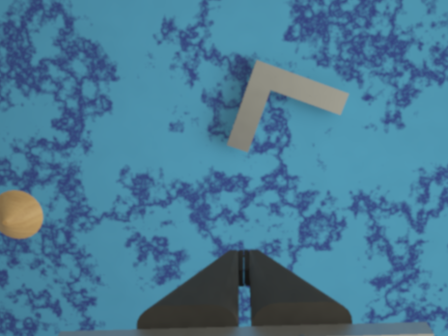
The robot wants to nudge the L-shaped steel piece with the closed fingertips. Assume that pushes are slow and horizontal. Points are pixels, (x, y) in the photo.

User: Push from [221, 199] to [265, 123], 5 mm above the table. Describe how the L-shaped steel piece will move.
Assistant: It slides along with almost no turn.

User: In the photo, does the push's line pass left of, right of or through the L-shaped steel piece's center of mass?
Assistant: Through it

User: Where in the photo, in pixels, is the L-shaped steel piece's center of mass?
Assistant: [277, 99]

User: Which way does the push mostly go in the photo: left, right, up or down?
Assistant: up
